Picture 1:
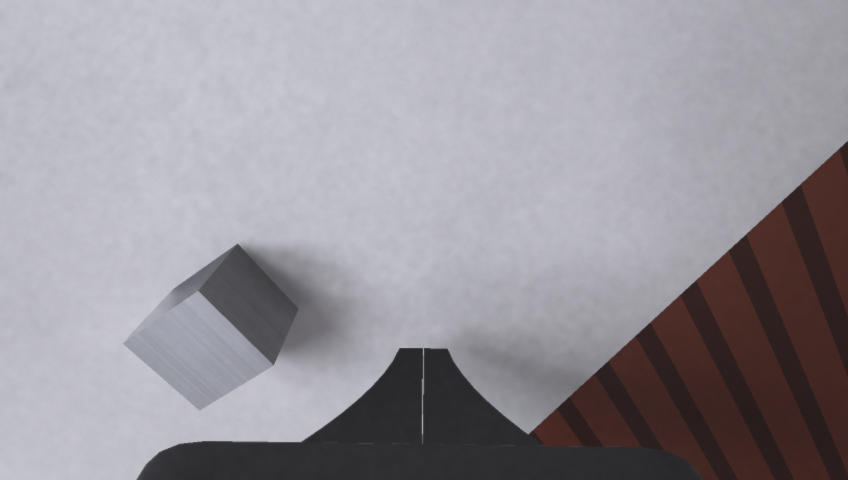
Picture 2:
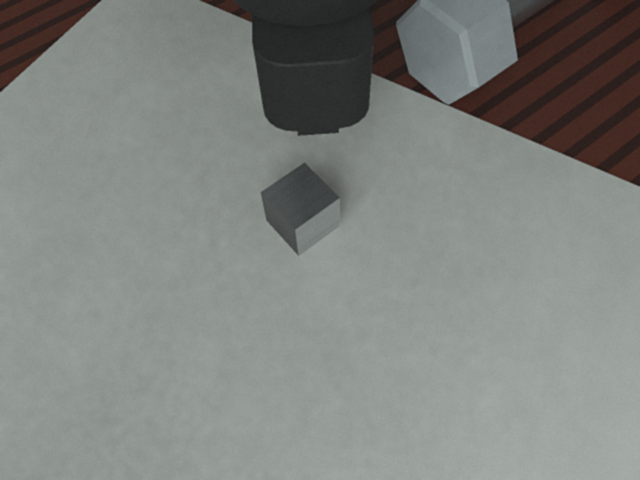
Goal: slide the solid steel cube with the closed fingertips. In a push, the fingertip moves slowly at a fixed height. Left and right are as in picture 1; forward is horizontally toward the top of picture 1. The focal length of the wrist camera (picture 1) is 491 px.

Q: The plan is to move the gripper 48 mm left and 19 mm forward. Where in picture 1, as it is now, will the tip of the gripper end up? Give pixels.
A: [250, 299]

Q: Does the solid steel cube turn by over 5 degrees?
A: Yes.

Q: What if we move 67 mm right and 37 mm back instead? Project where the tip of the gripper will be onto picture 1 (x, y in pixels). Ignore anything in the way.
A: [630, 450]

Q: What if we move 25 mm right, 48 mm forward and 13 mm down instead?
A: [514, 184]

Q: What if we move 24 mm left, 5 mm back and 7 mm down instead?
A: [345, 355]

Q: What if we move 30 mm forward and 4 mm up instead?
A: [423, 271]
